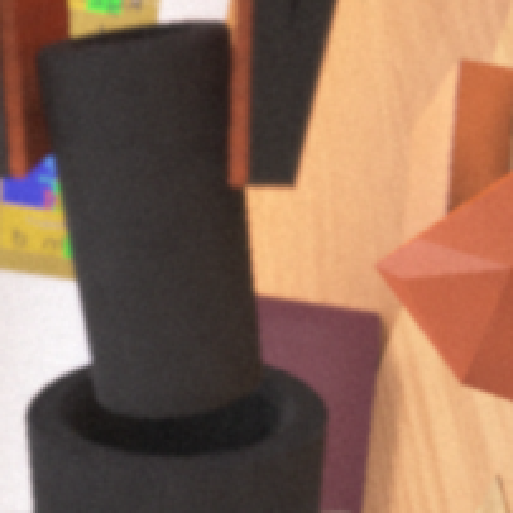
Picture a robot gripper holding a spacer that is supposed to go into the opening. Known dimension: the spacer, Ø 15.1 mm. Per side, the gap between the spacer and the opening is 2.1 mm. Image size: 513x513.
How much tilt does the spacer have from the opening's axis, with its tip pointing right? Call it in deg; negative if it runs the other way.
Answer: 7
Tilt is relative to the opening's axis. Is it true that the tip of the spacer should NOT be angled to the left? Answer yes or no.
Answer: no
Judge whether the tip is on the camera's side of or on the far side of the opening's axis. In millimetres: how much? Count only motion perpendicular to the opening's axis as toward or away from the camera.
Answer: 1 mm to the camera's side
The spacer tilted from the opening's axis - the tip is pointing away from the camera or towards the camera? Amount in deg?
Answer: 1 degree towards
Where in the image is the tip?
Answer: [179, 382]
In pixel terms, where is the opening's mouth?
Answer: [176, 404]
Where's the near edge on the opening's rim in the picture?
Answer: [176, 451]
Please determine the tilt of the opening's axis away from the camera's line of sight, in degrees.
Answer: 67
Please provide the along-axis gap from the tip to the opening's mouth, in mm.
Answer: 3
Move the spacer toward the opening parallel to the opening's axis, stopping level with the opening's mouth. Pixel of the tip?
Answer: [179, 410]
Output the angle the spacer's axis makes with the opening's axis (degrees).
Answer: 7
